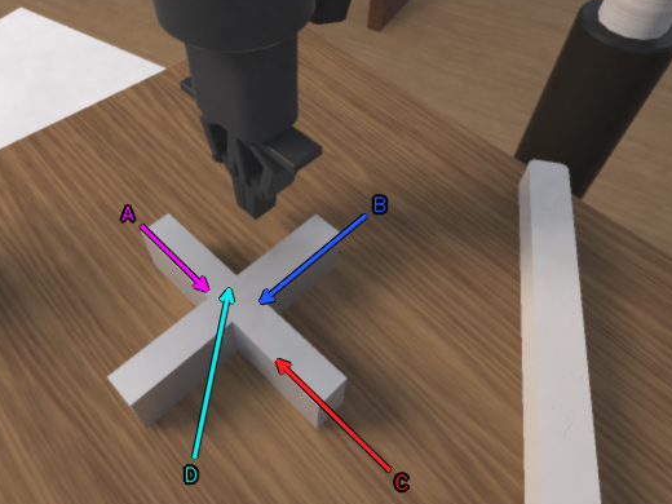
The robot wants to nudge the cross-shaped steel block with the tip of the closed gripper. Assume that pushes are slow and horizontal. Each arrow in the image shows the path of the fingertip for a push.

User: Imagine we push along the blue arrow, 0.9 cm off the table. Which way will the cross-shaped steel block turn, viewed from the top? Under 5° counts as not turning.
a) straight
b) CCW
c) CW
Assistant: a
